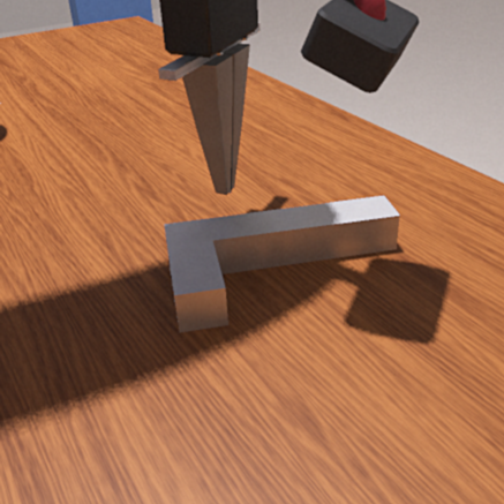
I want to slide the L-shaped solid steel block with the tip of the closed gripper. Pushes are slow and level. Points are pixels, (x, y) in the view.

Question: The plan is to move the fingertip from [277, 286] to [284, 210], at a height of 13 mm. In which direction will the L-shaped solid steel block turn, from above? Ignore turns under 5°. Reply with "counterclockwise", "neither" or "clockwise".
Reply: counterclockwise
